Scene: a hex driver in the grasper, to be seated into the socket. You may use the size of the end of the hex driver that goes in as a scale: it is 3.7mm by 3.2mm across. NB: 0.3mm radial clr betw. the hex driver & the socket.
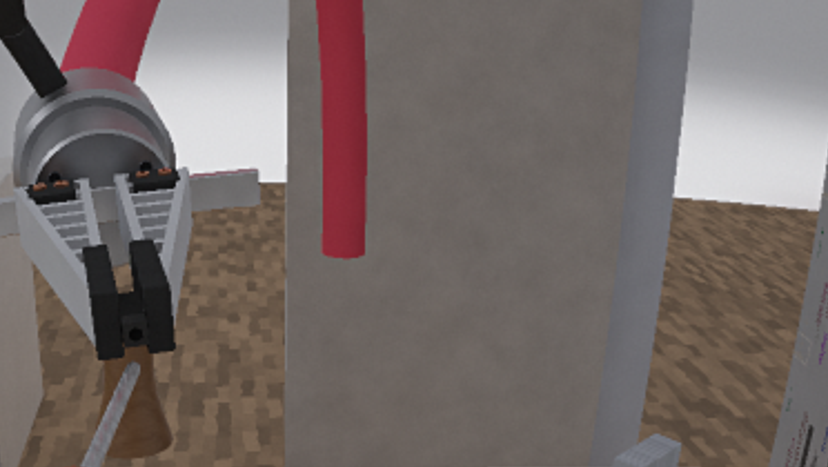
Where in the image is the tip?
(133, 367)

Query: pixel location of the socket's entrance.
(135, 334)

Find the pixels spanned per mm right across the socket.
3.7

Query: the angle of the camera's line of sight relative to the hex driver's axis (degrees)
19

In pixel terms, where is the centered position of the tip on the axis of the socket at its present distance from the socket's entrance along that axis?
(145, 370)

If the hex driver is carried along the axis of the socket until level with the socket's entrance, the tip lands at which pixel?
(125, 332)

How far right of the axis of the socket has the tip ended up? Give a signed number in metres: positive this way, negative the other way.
-0.003

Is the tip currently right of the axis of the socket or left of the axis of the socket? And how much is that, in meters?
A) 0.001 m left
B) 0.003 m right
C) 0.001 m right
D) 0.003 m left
D

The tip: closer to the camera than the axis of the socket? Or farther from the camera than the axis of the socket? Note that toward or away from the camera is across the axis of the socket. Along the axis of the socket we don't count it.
closer

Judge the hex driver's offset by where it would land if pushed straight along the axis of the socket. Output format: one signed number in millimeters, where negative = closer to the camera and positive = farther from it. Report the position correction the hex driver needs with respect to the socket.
1

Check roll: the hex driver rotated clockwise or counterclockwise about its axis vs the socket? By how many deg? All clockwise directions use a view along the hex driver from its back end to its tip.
Unclear from this view: probably between 12° clockwise and 30° counterclockwise. I'd look again from closer, or from another side.

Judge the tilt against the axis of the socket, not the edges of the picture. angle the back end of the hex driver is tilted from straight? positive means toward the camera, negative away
+10°

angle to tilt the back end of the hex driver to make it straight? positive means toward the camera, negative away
-10°

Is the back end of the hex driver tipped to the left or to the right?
left

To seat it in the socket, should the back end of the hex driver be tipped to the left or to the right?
right
